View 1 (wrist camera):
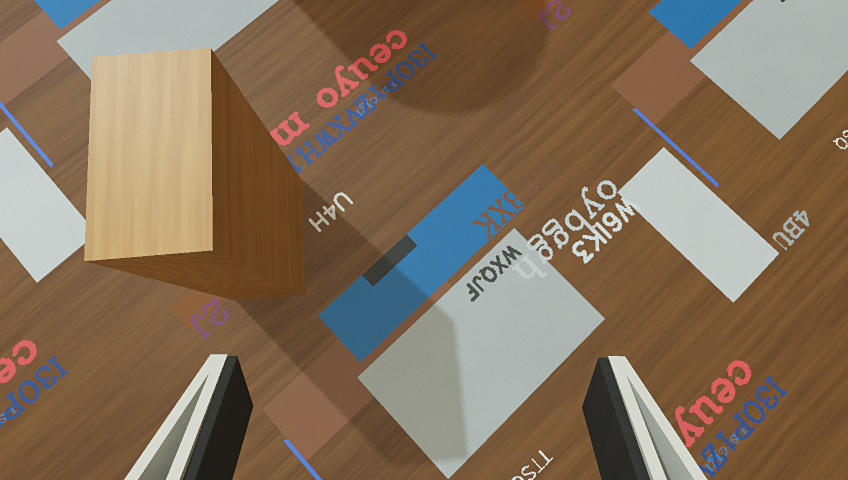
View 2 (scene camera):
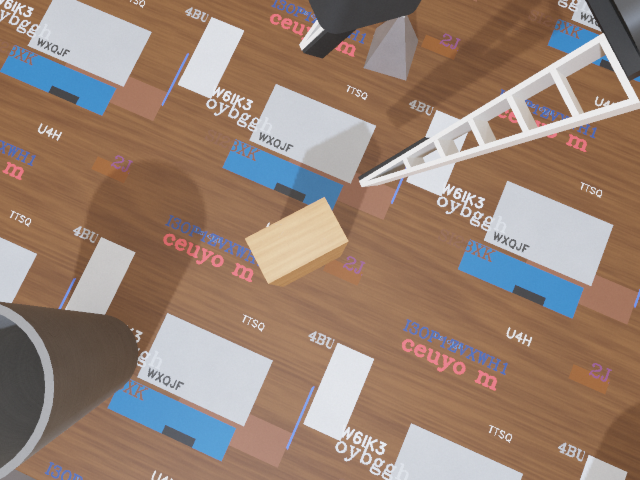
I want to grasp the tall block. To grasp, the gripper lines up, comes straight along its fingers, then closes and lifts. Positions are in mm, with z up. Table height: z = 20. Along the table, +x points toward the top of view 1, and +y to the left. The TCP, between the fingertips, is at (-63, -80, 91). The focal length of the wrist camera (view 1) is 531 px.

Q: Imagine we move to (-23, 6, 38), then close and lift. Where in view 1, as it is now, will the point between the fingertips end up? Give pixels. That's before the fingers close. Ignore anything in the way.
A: (144, 236)

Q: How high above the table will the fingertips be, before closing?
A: 18 mm

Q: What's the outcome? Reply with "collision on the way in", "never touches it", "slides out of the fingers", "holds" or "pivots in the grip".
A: collision on the way in
